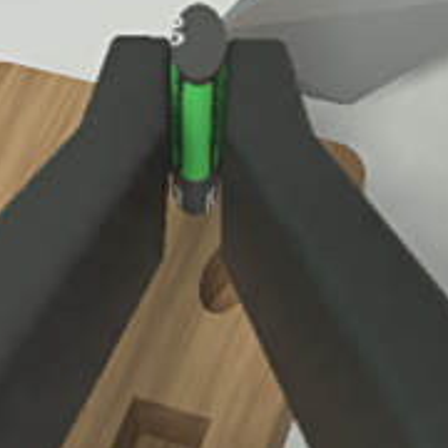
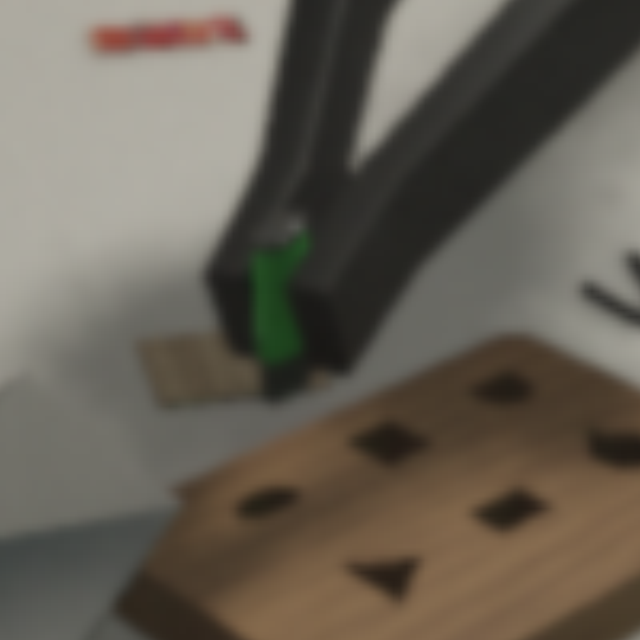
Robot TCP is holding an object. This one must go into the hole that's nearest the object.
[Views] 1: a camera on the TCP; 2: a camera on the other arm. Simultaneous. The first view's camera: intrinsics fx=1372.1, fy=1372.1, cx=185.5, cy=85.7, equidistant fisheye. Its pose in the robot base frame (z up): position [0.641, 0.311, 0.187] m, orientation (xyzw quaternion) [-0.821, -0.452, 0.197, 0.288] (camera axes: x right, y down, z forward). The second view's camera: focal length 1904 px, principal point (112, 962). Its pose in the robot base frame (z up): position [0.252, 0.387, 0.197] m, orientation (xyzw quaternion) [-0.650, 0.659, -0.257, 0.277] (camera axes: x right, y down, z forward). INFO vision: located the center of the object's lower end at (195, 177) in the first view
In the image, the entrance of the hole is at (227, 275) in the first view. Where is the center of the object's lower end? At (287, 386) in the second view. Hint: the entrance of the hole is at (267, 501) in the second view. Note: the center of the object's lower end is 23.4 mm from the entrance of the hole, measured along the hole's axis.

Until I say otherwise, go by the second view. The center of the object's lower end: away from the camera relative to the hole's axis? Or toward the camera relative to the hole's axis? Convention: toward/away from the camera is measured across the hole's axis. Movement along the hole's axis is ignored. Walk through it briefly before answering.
The second view: tip at (287, 386), hole at (267, 501)
The first view: tip at (195, 177), hole at (227, 275)
Let g be the gap along the axis, d the offset away from the second view's camera, and s the offset to the right in the second view
s ≈ 2.8 mm
In the second view it looks 18.6 mm out along the axis: 0.85 g + 0.53 d = 18.6
In the first view it looks 13.6 mm out along the axis: 0.54 g - 0.77 d - 0.34 s = 13.6
Solving: g = 23.4 mm, d = -2.5 mm
=> Toward

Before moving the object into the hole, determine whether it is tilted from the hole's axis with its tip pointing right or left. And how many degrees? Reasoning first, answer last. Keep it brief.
Tip at (287, 386)
20 mm back along its center line: (281, 270)
If it were straight, that would be at (292, 270)
The difference has a component of 10.2 px left
At about 6.35 px/mm, that's 10.2 / 6.35 = 1.6 mm
Its upper end leans asin(1.6 / 20) = 5° that way, so its tip points right
=> 5° right

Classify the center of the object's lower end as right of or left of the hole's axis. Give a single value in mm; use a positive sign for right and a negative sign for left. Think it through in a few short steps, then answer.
Tip at (287, 386), hole at (267, 501)
Gap along the axis ≈ 23.4 mm
Pushed straight in, it lands at (282, 509)
Its miss has a component of 16.0 px right
Scale that way ≈ 5.74 px/mm
Offset = 16.0 / 5.74 = 2.8 mm
=> 2.8

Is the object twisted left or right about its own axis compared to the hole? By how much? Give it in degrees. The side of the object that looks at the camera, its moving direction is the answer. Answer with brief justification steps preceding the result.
Across its tip, its midline runs from (269, 382) to (305, 390)
Matched to the hole, that would run from (274, 380) to (301, 392)
So it's rolled about 19° right
=> 19° right
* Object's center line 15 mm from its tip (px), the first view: (197, 105)
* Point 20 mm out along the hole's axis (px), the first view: (222, 196)
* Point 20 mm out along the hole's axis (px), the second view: (270, 397)
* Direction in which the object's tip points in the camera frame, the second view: [0.11, 0.71, 0.70]
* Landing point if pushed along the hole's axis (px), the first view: (204, 271)

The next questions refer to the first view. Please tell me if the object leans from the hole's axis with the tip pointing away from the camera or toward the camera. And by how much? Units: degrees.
1° toward
